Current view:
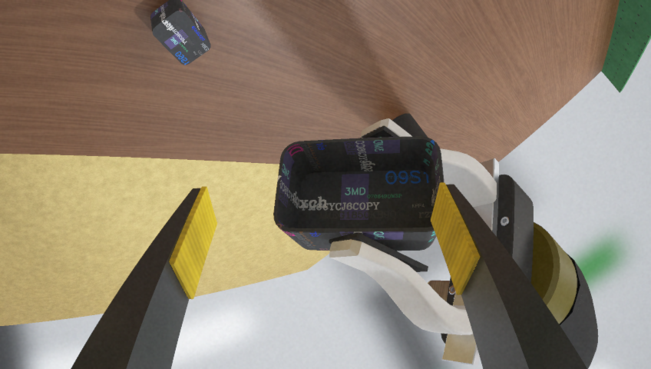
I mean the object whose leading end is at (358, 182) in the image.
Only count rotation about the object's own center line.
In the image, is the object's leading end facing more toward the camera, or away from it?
toward

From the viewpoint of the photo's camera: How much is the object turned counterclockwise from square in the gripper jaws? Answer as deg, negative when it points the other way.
+11

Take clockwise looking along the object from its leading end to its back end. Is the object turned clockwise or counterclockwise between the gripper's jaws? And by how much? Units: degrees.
counterclockwise, 11 degrees
